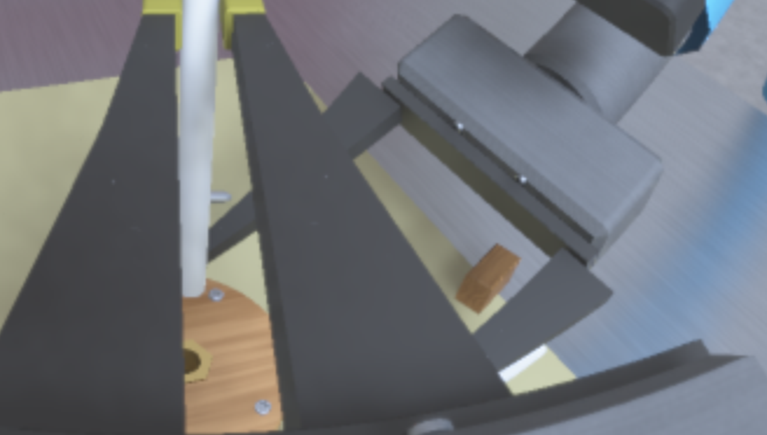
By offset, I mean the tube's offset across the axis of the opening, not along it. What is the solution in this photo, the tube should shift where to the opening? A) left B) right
B
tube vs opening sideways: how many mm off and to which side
2.0 mm, left
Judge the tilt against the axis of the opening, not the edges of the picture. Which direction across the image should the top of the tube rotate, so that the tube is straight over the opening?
Right
